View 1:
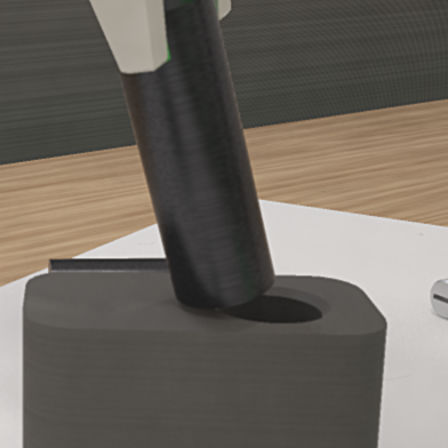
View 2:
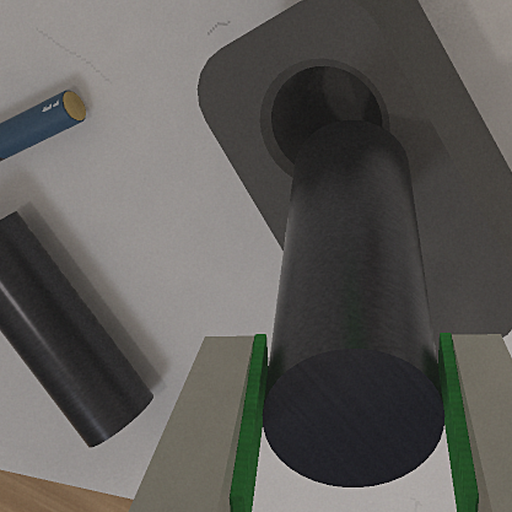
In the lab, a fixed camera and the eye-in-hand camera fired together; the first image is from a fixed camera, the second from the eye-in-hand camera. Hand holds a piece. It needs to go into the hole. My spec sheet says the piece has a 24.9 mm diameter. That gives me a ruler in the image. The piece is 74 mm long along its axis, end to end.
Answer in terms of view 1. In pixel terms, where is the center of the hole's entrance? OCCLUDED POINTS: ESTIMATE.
[269, 303]
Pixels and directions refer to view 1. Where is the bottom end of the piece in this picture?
[224, 284]
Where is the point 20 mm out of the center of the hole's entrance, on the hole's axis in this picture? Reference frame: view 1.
[273, 226]
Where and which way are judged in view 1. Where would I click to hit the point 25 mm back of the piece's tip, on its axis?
[202, 194]
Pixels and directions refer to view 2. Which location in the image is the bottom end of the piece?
[351, 172]
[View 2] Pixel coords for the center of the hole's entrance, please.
[323, 125]
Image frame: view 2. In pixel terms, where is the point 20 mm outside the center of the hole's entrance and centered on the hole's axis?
[297, 150]
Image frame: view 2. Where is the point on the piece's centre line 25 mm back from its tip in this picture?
[352, 233]
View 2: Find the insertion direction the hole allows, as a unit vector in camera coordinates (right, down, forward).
[0.23, -0.27, 0.93]
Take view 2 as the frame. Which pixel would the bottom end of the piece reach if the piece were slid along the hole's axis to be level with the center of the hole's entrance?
[357, 165]
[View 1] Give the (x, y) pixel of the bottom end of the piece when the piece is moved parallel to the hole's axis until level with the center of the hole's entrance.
[223, 305]
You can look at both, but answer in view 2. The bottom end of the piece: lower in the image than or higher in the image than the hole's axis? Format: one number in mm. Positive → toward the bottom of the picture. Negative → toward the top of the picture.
9
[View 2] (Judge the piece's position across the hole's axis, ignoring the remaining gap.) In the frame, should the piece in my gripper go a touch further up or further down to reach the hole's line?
up
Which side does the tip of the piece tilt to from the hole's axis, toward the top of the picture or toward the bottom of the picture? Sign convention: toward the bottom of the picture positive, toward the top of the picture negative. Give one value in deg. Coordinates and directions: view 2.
-9
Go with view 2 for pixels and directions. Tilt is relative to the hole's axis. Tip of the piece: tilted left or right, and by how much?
Left by 13°
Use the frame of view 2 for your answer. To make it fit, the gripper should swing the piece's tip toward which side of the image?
Right
